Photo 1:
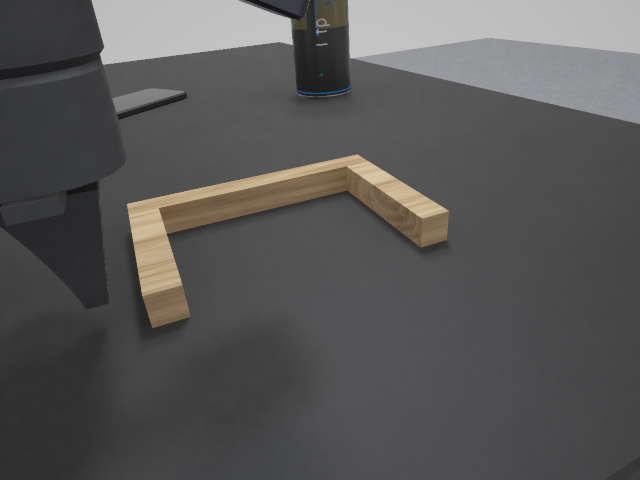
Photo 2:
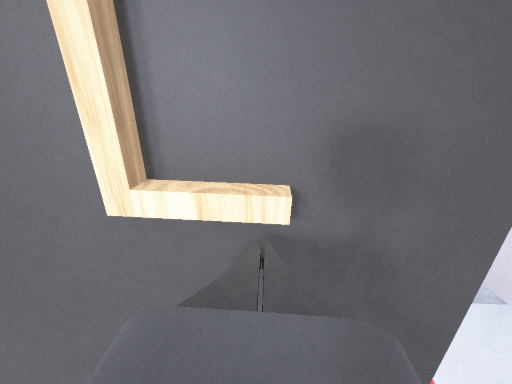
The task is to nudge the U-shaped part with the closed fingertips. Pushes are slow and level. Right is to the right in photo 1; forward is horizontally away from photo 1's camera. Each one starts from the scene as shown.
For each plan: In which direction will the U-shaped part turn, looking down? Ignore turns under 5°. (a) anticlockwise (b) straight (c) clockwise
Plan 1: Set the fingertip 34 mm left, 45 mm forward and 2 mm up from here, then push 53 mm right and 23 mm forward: b
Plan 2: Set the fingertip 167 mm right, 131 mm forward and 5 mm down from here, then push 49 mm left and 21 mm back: b
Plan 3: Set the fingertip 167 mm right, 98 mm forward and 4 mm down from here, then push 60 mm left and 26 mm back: c
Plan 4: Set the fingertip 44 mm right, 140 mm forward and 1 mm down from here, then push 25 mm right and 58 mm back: b
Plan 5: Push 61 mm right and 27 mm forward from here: a
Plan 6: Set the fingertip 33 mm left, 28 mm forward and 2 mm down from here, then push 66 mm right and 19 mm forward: a
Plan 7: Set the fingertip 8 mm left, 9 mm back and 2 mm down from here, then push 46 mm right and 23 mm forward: a
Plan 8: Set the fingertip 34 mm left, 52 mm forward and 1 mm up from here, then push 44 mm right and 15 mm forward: b
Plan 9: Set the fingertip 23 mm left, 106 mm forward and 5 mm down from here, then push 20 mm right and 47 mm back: a
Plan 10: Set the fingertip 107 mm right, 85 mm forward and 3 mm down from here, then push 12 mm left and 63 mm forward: a
